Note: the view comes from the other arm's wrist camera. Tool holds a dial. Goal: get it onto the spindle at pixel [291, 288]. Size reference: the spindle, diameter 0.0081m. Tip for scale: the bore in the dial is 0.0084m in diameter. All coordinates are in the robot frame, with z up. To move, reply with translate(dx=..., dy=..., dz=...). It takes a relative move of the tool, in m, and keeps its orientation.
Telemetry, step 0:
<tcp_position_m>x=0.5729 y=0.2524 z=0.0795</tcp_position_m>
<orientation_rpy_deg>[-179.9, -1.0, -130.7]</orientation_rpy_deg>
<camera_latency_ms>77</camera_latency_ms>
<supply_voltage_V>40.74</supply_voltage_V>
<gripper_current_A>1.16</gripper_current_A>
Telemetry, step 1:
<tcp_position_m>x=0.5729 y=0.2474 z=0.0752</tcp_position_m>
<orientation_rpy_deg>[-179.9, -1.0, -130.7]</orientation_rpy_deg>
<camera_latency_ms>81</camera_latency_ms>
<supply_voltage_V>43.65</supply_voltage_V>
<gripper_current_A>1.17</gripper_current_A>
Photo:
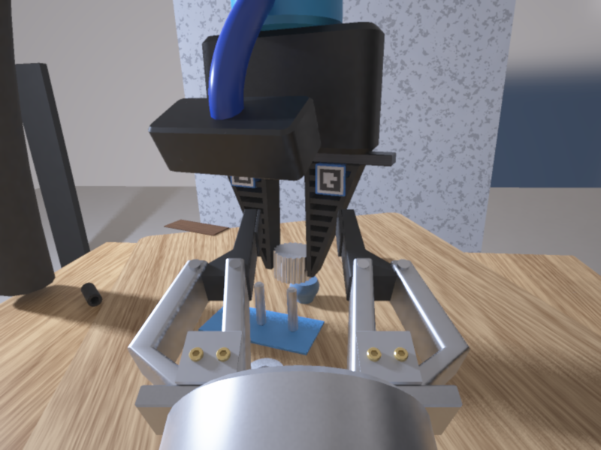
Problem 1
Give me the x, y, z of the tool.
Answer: x=0.5729 y=0.2474 z=0.0752

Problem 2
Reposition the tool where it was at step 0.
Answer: translate(dx=0.0000, dy=0.0050, dz=0.0043)
